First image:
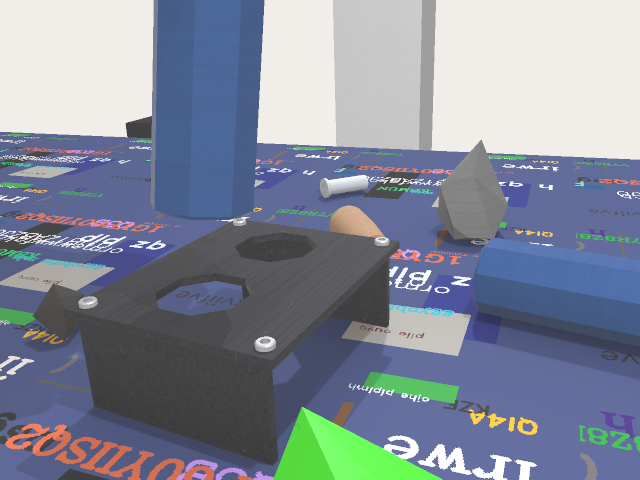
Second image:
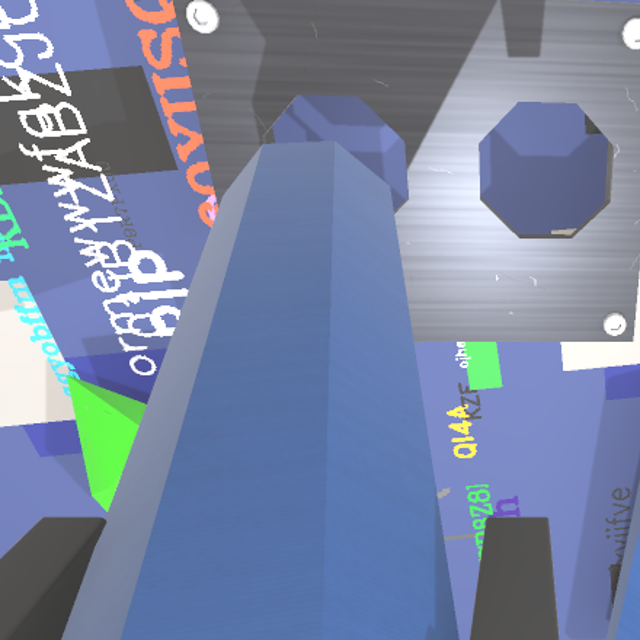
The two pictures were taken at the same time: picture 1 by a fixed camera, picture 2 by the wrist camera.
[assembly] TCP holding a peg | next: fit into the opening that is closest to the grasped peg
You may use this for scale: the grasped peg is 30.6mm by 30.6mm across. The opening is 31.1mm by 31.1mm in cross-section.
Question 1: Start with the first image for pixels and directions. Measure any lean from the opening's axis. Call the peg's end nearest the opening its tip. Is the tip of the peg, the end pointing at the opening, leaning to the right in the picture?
No
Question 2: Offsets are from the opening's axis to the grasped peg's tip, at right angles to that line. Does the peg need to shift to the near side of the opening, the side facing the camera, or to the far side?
far
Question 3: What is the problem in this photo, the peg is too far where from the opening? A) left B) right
B
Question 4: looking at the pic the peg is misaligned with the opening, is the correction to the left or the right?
to the left
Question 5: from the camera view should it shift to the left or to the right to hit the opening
to the left
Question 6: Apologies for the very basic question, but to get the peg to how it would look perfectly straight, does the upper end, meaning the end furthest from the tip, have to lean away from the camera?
No
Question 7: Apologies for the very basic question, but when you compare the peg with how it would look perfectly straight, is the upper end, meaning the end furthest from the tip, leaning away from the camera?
Yes
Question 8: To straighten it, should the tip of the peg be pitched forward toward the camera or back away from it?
The tip should be pitched back away from the camera.
